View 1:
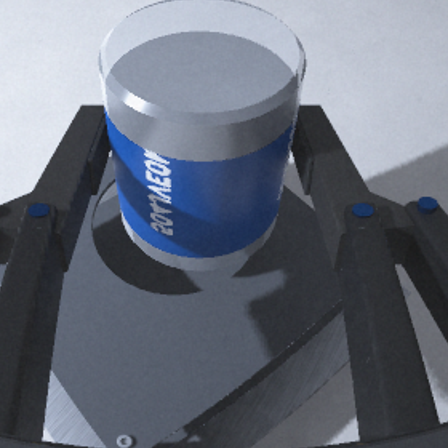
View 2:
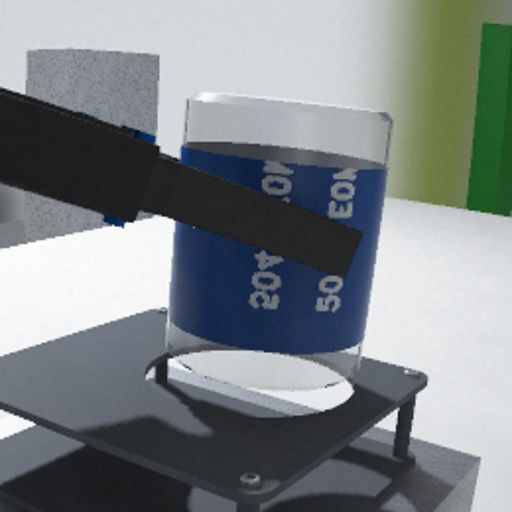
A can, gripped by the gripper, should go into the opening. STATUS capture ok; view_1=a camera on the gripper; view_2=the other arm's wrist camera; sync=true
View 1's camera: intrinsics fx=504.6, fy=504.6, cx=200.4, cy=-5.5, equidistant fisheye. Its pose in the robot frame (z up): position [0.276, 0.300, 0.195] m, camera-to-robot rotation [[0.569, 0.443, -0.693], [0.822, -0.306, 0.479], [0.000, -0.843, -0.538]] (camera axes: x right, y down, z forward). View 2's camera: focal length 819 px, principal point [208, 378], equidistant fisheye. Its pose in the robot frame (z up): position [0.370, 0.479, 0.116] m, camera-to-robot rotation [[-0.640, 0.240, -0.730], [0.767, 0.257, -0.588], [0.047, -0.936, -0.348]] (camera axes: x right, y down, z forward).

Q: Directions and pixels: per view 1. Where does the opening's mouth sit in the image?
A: [174, 220]
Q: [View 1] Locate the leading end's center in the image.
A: [199, 207]
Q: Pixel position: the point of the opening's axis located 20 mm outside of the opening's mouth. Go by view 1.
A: [172, 188]
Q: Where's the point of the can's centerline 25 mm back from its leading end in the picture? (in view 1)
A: [200, 161]
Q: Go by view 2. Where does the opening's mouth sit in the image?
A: [250, 375]
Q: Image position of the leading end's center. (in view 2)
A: [262, 357]
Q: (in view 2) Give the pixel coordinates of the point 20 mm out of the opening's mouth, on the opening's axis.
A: [254, 309]
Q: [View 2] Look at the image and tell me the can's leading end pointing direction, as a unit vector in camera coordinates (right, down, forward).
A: [-0.09, 0.93, 0.35]
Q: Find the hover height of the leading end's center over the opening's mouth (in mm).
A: 8.7
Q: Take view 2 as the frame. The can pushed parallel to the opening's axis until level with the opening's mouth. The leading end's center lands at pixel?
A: [260, 386]
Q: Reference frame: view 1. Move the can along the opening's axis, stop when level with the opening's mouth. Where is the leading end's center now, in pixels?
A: [199, 219]
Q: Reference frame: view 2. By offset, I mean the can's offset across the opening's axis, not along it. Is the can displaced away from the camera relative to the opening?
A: No
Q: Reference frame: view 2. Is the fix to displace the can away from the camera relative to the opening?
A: Yes
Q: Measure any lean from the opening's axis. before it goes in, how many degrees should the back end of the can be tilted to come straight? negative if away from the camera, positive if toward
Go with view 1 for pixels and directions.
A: +2°
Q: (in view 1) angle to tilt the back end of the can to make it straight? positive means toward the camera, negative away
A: +2°
